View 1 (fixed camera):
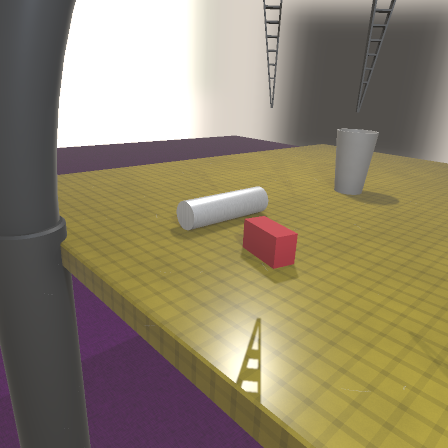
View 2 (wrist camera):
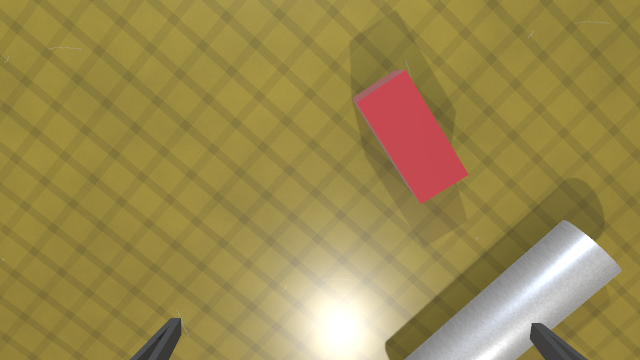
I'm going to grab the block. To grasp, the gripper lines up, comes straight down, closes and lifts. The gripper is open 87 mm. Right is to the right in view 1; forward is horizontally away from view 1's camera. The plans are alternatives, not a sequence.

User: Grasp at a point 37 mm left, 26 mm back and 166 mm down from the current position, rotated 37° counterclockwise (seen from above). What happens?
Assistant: A finger hits the table on the way in.

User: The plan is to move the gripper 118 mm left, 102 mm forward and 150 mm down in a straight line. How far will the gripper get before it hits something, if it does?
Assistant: About 191 mm

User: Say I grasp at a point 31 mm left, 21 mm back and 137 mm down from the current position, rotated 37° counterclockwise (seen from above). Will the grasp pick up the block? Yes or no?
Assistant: Yes

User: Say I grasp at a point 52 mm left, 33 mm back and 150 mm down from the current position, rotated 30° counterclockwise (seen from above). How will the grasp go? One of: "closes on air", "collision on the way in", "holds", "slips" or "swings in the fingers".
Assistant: holds

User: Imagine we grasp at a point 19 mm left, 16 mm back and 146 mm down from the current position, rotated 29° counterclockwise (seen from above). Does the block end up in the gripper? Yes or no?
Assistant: Yes

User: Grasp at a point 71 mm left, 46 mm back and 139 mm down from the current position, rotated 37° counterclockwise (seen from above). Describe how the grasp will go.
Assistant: A finger hits the block on the way in.

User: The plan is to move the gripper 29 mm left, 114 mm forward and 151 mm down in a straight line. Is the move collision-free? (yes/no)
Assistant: no

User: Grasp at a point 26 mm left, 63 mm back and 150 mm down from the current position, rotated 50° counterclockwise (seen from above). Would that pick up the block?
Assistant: No.

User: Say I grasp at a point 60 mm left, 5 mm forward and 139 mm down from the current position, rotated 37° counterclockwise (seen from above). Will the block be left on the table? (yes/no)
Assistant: yes

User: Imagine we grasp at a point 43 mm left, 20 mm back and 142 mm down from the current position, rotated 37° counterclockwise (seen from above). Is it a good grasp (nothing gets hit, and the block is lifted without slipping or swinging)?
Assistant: Yes

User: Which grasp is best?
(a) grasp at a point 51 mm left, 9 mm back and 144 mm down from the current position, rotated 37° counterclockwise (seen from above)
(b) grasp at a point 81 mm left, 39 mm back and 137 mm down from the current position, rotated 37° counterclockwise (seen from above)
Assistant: (a)

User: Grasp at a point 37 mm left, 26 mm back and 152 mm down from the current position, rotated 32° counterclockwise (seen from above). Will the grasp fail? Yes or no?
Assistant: No
